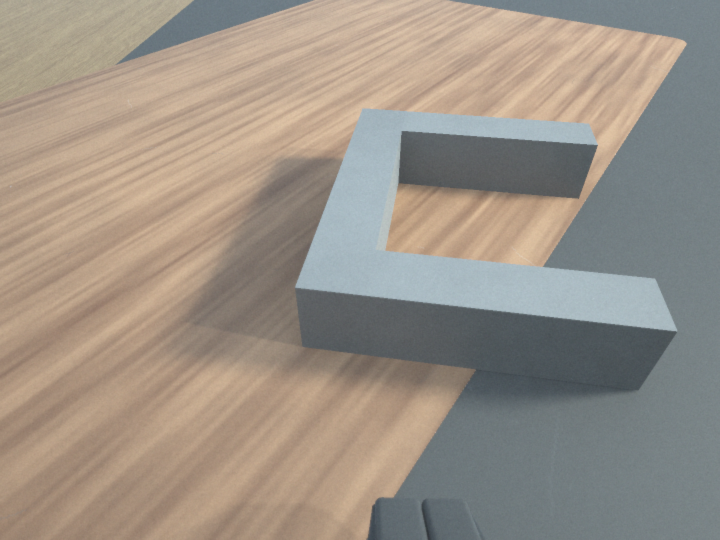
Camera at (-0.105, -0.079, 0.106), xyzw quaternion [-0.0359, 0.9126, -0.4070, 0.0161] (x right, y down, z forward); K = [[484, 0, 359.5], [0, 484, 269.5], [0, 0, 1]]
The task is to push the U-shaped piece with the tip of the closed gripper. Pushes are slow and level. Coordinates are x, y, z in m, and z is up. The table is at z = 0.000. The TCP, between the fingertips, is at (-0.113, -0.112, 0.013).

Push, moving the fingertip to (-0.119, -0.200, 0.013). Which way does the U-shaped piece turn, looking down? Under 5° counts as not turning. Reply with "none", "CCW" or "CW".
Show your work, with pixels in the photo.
The push goes from (420, 535) to (434, 236).
In the photo, it goes mostly up.
The center of mass is at (438, 214).
The push's line passes through the center of mass.
Pushing up, through the center of mass, slides it with almost no turn.
Answer: none
